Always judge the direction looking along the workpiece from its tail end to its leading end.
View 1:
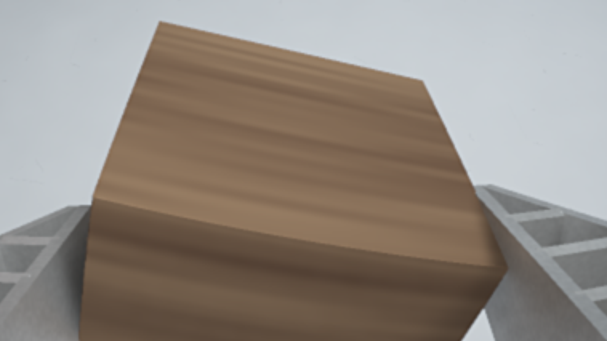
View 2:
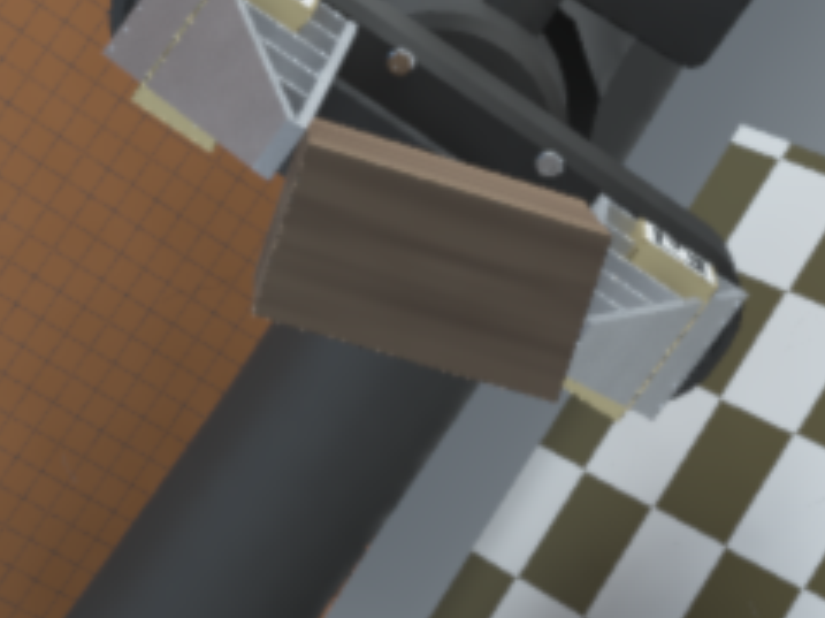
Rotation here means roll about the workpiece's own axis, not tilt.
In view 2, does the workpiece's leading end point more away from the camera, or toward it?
toward
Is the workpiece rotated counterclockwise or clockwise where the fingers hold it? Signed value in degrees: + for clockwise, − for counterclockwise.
17.1
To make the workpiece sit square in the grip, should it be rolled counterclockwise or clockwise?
counterclockwise
